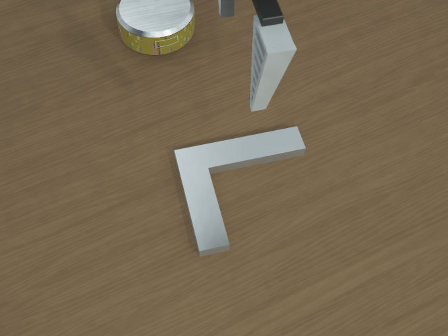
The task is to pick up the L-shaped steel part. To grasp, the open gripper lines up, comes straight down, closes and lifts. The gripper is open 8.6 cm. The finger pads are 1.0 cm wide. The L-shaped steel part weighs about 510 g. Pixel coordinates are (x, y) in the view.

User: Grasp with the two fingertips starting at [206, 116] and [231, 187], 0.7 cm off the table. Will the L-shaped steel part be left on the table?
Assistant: No
